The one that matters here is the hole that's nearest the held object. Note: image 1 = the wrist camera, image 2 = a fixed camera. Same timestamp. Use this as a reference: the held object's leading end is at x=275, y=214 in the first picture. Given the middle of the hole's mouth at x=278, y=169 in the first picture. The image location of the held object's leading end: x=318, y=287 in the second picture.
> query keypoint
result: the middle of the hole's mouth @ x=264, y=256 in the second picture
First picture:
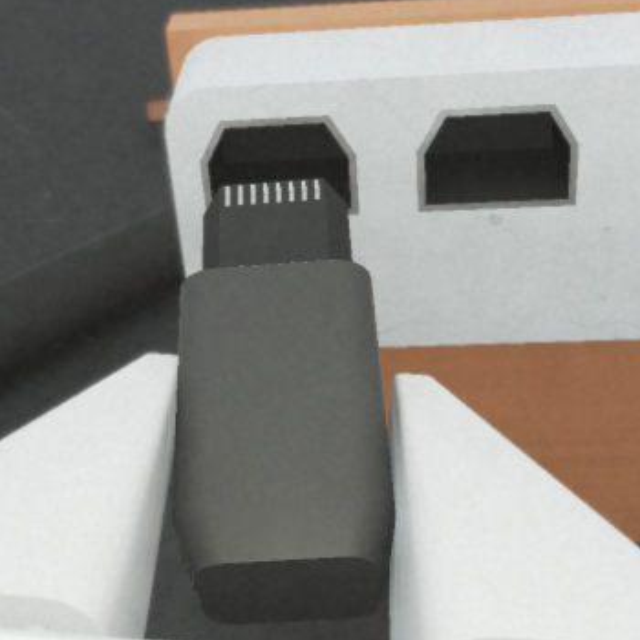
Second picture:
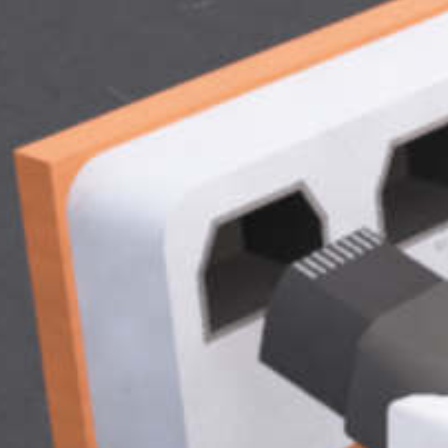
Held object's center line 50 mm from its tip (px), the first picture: x=287, y=552
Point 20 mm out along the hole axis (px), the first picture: x=270, y=241
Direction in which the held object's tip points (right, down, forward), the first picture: [-0.02, -0.74, 0.67]
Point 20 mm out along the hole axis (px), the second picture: x=373, y=293
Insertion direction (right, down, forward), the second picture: [-0.80, -0.19, 0.57]
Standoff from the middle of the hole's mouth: 9.8 mm
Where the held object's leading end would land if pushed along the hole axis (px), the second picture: x=266, y=270
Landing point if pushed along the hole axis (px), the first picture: x=279, y=180

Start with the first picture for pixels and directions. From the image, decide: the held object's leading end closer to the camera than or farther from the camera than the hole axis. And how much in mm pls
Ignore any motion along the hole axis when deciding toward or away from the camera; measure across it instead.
Farther, 1.9 mm

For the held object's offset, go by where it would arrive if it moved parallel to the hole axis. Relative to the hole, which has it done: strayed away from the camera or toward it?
away

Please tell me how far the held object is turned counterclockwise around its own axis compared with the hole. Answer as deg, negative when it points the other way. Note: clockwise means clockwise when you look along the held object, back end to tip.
0

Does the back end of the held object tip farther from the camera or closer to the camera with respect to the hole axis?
Farther

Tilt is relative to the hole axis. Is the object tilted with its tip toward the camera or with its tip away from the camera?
It's tilted 17° with its tip toward the camera.
